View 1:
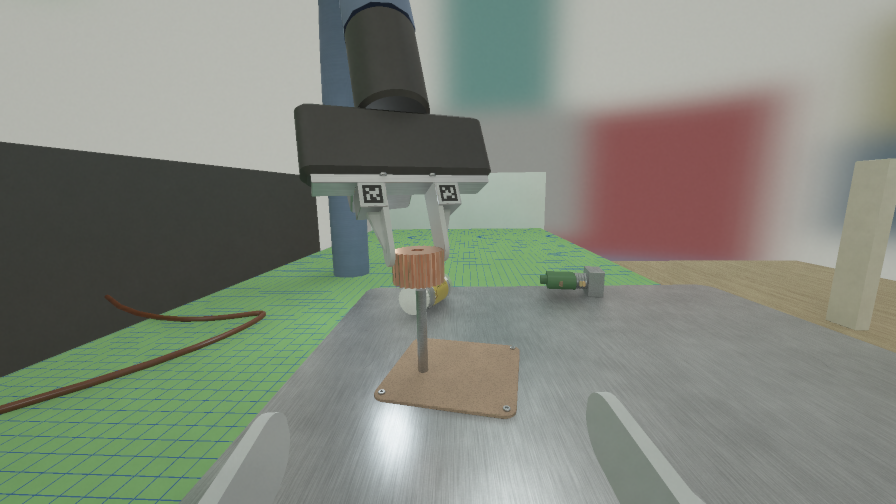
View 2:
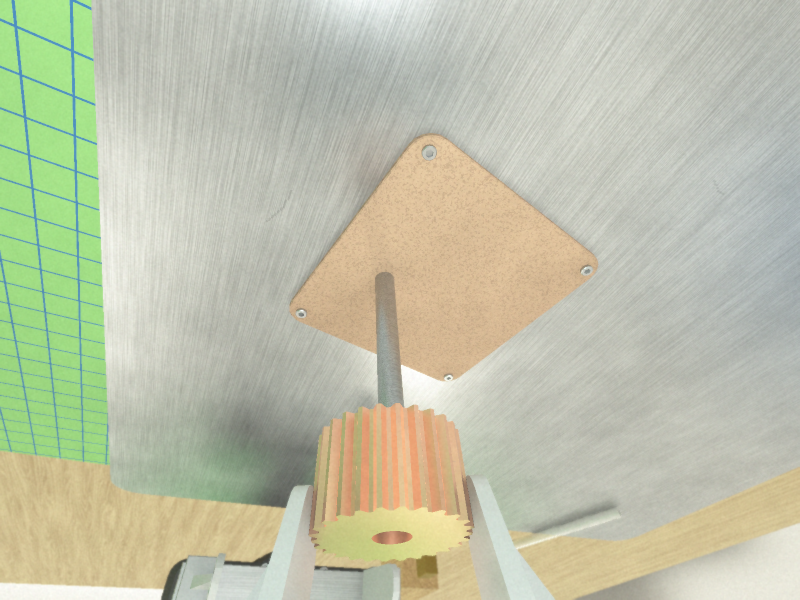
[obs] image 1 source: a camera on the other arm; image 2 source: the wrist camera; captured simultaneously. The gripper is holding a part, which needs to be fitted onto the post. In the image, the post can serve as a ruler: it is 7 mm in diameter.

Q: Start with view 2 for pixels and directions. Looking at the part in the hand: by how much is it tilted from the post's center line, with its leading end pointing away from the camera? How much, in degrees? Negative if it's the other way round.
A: 0
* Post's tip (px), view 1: (420, 289)
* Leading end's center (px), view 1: (418, 281)
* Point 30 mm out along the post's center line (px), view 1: (419, 244)
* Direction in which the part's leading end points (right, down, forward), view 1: [0.03, 0.98, 0.18]
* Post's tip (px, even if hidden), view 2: (391, 423)
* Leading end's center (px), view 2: (389, 441)
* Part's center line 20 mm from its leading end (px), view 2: (392, 531)
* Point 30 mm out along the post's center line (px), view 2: (398, 556)
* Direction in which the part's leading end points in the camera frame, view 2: [-0.05, -0.68, 0.73]
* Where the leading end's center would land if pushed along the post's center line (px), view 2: (388, 421)
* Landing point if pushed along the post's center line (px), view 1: (419, 289)
